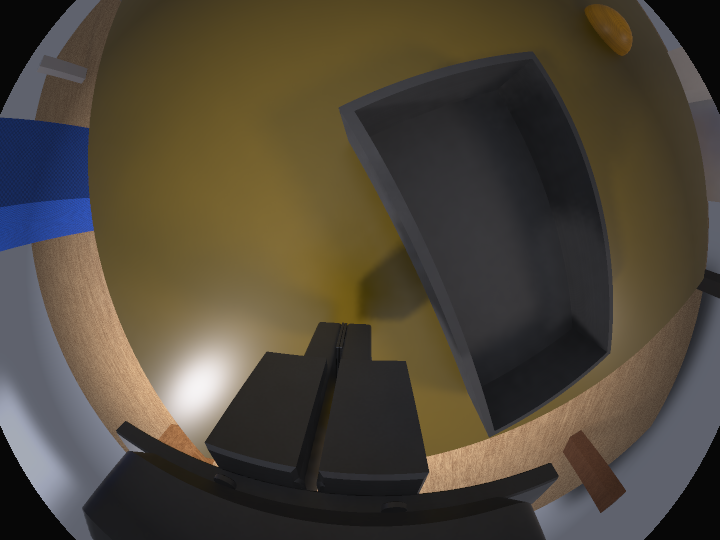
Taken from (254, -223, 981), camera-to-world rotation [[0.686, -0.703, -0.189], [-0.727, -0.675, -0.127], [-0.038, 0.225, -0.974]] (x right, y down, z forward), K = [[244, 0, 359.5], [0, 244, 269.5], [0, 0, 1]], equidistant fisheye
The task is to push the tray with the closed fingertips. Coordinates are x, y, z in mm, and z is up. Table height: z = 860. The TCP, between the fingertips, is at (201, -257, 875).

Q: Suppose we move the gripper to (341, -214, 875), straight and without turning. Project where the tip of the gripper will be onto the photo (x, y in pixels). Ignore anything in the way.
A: (475, 83)

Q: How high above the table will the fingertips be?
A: 15 mm

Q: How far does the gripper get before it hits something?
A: About 36 mm
